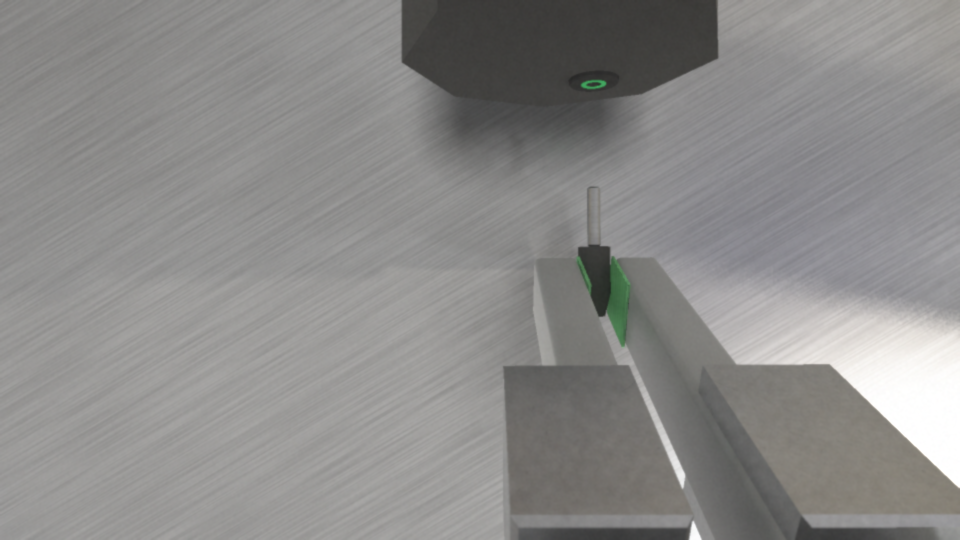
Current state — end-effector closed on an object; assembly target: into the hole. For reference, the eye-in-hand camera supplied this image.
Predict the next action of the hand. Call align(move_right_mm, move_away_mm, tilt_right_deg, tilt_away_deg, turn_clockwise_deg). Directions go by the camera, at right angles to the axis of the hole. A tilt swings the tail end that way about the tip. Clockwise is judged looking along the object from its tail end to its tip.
align(0.3, 0.0, 0, 0, 0)
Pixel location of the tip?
(593, 186)
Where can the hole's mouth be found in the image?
(593, 84)
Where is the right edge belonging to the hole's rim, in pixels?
(601, 83)
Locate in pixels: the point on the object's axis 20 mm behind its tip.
(594, 253)
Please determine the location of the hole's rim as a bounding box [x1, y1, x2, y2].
[586, 81, 601, 86]
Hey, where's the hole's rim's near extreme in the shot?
(593, 81)
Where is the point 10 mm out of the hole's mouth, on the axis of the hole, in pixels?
(593, 117)
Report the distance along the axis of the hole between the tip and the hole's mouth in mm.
30.9 mm
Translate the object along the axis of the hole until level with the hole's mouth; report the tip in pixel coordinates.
(592, 84)
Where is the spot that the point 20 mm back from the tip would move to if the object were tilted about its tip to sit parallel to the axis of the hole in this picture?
(594, 253)
